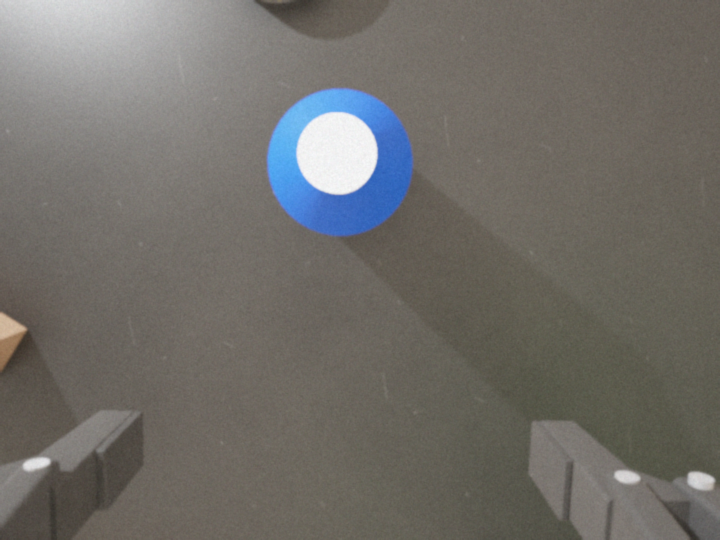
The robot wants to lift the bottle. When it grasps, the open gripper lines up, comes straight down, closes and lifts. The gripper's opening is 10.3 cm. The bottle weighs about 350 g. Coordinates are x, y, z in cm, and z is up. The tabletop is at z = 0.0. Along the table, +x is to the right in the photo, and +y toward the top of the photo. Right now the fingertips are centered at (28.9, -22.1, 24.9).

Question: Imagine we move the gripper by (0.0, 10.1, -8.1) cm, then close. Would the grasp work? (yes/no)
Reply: no
